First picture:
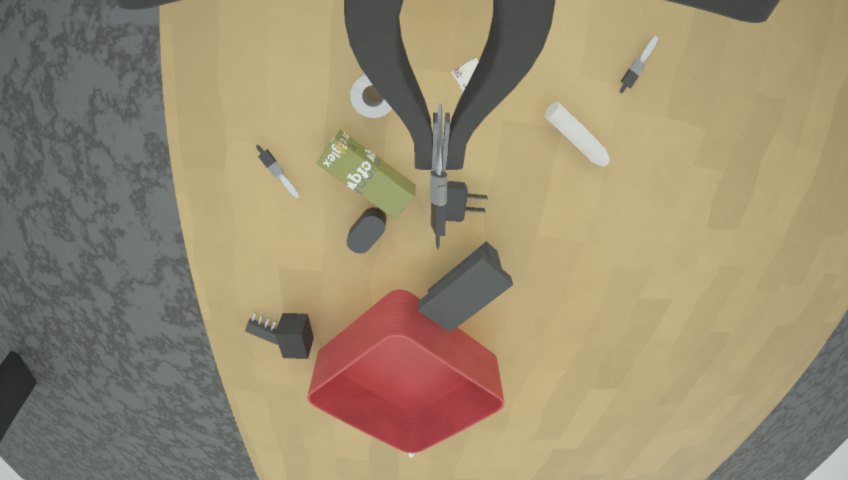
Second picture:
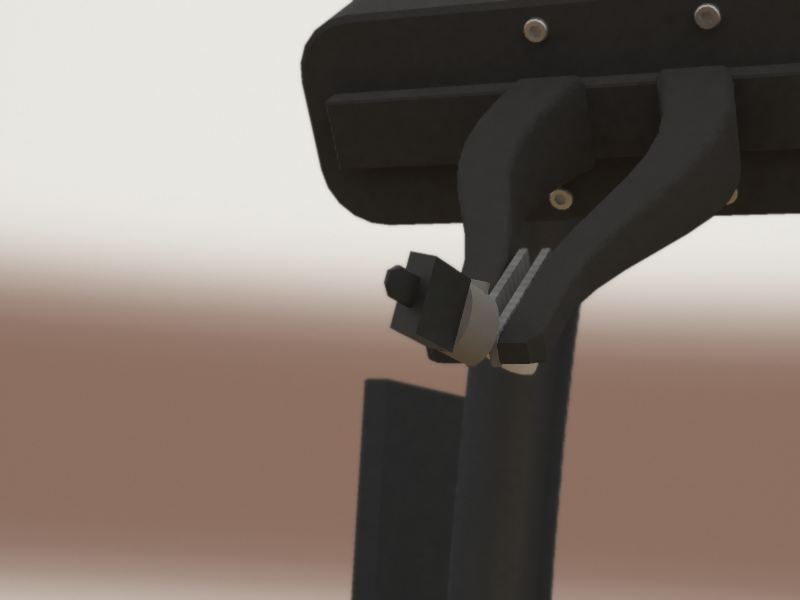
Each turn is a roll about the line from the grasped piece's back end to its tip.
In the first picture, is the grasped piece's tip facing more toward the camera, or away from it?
Away
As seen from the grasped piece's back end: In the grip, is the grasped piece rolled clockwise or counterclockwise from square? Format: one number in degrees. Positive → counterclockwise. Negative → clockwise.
11.2
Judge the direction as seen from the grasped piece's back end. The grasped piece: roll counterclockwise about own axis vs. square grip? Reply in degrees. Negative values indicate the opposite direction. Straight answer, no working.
11.2
